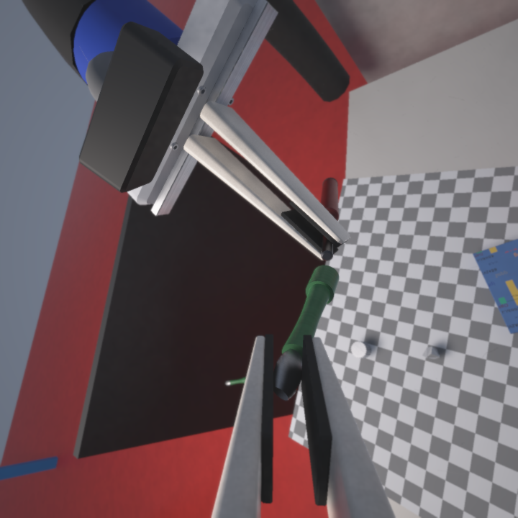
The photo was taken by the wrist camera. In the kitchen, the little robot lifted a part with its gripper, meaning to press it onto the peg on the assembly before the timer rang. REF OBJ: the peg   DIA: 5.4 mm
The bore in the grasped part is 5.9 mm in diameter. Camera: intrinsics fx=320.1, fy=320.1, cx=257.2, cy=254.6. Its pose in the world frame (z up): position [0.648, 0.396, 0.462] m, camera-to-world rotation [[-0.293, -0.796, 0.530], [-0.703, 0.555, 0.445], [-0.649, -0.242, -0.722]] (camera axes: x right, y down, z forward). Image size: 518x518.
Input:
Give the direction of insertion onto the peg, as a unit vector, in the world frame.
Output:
[0.75, 0.00, -0.66]
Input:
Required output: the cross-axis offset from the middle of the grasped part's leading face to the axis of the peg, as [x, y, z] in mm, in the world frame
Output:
[0.0, 0.0, 0.0]
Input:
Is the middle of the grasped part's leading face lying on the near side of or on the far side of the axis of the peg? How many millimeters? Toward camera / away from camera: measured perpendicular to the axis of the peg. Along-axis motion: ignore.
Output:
0 mm
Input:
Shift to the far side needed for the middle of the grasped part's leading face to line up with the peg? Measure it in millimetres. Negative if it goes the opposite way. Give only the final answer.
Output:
0
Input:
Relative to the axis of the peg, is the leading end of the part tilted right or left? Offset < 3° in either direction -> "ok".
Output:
Right
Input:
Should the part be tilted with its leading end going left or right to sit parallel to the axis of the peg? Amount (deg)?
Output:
10° left
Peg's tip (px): [327, 256]
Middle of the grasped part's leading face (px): [326, 276]
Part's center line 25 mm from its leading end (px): [311, 312]
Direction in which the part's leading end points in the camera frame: [0.37, -0.45, 0.82]
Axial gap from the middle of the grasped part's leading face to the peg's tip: 18 mm
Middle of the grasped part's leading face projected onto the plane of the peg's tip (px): [327, 256]
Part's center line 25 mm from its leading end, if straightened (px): [324, 312]
